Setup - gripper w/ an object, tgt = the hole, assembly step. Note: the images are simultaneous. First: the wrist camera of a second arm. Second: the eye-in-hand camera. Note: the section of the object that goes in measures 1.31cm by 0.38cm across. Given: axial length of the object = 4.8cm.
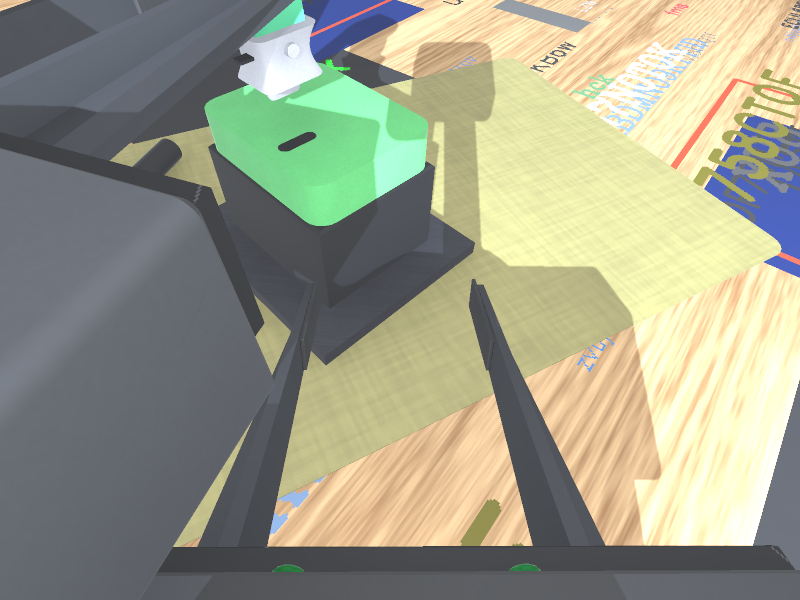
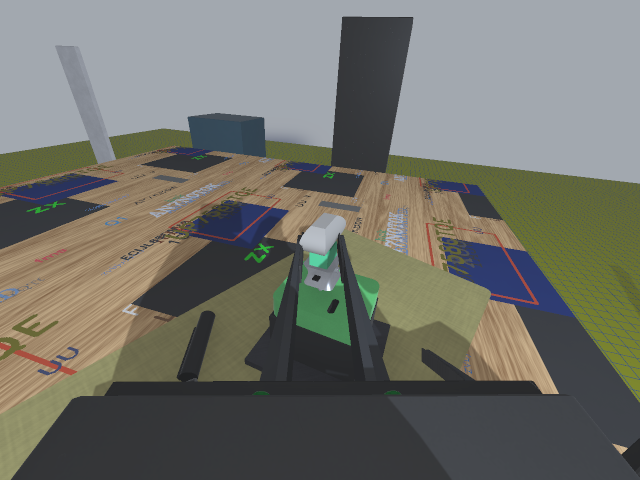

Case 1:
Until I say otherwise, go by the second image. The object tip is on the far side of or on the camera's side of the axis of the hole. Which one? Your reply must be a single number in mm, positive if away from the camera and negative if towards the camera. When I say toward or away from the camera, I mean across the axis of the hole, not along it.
7.1
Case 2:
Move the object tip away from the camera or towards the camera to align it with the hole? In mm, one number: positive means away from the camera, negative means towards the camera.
-7.1
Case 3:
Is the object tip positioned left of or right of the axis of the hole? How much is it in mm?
Left, 8.2 mm
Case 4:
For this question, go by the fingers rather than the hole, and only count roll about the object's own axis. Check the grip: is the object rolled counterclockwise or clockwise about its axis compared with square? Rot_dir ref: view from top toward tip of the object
Clockwise
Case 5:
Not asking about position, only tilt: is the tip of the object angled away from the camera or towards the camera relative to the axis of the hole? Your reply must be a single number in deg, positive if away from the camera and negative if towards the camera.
1
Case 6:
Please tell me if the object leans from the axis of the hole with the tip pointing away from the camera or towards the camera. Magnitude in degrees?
Away, 1 degree
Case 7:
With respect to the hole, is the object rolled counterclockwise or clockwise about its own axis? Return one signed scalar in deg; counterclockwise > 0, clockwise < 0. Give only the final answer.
-1
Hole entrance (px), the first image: x=297, y=141
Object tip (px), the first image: x=284, y=93
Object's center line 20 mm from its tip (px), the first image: x=270, y=25
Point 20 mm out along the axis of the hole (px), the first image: x=287, y=79
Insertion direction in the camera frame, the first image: [-0.02, 0.64, 0.77]
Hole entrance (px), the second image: x=333, y=306
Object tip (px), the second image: x=322, y=285
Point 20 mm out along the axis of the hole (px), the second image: x=335, y=282
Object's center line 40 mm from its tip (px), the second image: x=324, y=232
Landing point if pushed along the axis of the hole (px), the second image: x=321, y=297
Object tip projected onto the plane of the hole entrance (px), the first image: x=289, y=124
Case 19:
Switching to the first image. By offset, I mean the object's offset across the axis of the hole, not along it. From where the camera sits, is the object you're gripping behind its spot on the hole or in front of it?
Behind
